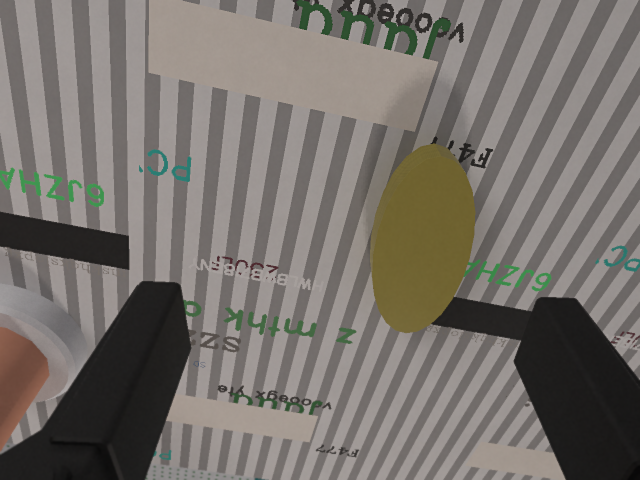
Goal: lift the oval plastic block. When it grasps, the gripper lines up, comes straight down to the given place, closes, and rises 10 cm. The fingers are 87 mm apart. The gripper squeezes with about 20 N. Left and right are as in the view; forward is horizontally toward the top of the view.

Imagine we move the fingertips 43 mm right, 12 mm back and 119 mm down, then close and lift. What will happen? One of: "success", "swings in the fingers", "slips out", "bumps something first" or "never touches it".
success

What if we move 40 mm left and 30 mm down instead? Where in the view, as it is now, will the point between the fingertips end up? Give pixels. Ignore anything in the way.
(225, 257)

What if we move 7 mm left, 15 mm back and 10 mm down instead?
(329, 338)

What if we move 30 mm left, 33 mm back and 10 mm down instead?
(256, 380)

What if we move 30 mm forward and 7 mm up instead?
(362, 238)

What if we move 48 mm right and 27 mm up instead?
(594, 417)

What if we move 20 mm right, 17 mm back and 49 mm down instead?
(401, 267)

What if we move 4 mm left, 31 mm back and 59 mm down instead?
(336, 281)

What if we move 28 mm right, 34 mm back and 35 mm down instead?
(424, 329)
